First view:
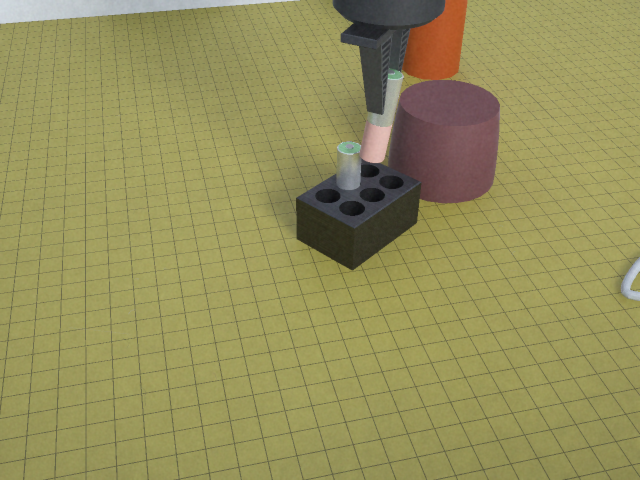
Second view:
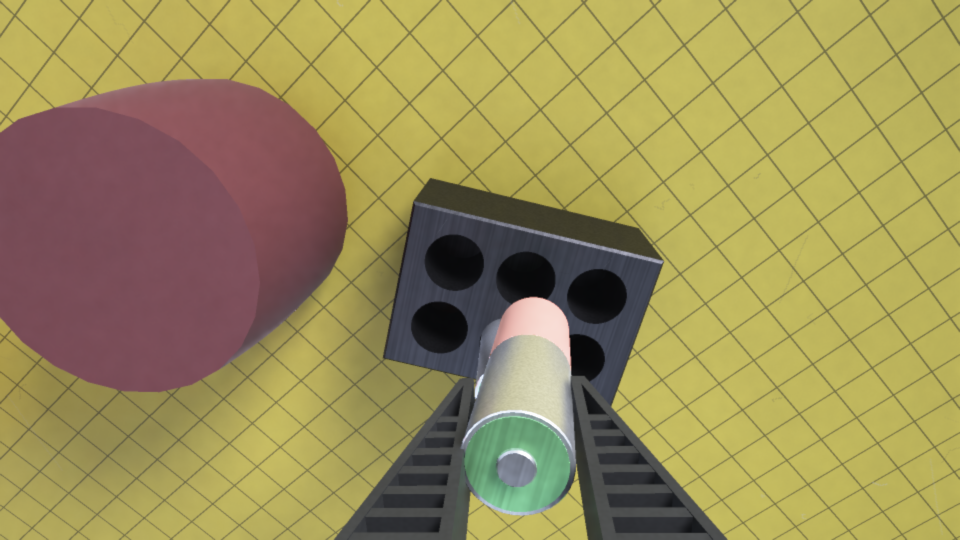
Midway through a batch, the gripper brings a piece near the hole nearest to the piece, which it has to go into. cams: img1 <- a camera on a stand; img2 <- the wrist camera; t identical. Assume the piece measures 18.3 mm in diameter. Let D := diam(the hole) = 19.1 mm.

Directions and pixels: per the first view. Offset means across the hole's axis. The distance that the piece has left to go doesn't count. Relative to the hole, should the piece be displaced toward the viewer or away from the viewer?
Away from the viewer
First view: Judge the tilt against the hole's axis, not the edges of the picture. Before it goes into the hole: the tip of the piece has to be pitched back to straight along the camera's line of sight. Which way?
Away from the lens
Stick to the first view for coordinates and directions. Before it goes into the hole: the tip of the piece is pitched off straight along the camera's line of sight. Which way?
Toward the lens
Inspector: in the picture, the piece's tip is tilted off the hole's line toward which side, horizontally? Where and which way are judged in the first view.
Left
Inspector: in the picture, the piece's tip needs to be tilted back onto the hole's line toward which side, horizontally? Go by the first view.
Right
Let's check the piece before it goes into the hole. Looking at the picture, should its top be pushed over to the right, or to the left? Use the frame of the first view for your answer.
Left
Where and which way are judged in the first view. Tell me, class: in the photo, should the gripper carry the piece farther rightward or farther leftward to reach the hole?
It should carry it farther rightward.
